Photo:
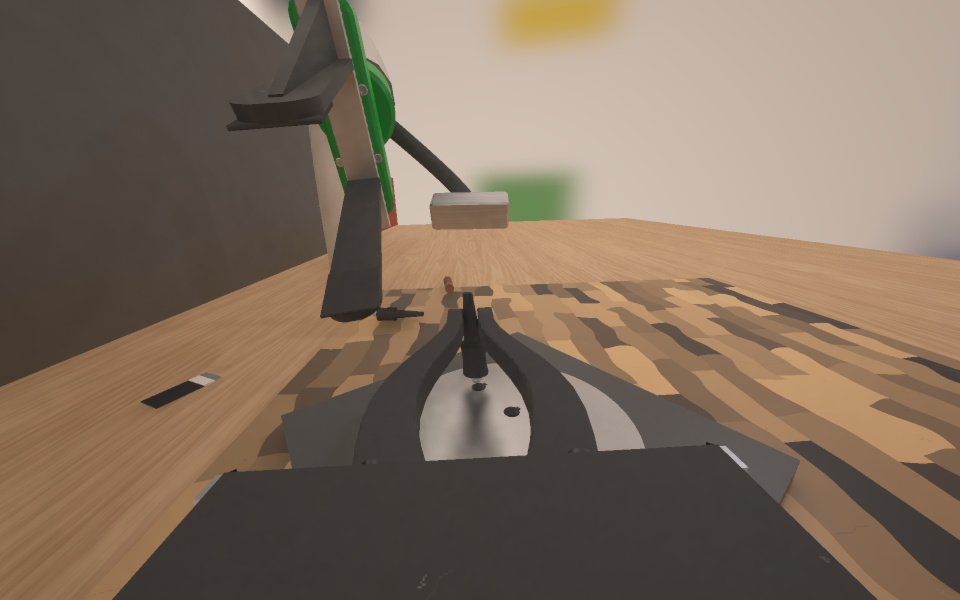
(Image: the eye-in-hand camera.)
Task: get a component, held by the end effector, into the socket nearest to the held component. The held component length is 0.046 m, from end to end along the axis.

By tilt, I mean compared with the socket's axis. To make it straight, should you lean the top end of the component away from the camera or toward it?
toward

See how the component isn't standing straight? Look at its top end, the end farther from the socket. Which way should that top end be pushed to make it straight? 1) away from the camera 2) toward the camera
2

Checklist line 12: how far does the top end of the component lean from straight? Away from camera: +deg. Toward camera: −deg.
4°

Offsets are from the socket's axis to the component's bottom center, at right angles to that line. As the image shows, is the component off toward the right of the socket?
No

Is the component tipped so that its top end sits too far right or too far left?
left

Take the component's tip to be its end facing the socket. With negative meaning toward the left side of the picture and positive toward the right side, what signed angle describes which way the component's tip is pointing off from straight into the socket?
+4°

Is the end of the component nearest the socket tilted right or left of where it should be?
right
